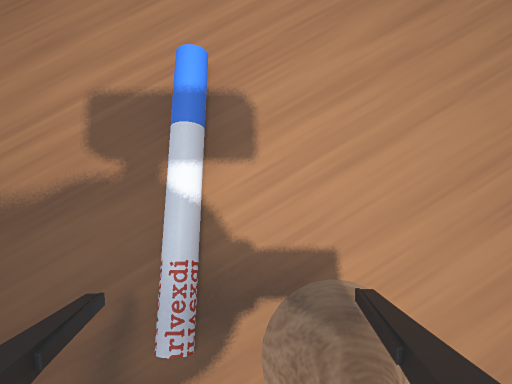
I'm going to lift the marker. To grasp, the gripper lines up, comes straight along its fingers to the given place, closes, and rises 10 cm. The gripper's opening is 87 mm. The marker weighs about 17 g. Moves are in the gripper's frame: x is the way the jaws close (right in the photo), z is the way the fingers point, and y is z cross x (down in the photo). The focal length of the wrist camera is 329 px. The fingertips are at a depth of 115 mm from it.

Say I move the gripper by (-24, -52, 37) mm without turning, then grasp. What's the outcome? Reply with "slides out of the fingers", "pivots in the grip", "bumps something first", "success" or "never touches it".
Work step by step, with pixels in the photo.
Open fingertips: (78, 147) and (276, 144)
Their height above the table: 20 mm
Way in: clear.
Between the pads: nothing. They close 3 mm short of it.
Answer: never touches it
